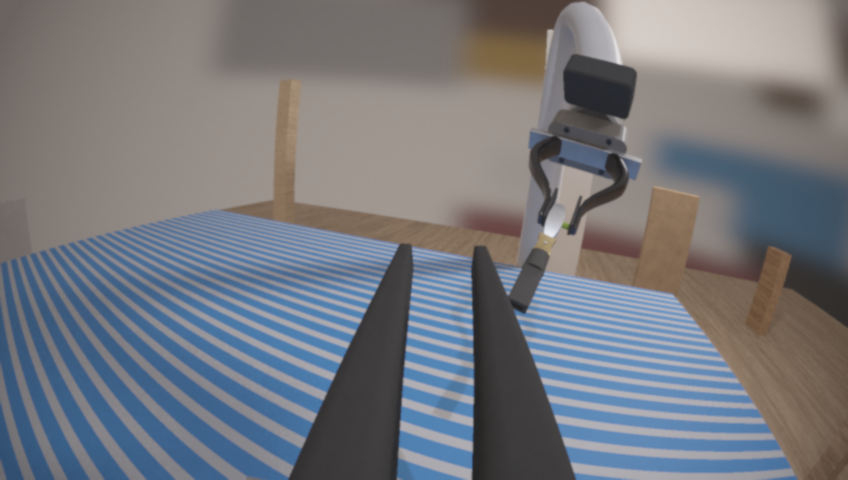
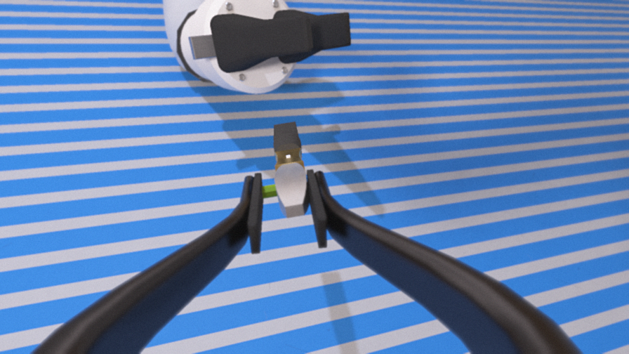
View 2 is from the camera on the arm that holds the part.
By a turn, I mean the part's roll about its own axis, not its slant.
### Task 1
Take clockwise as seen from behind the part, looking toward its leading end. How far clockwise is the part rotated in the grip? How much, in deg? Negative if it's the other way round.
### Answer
-6
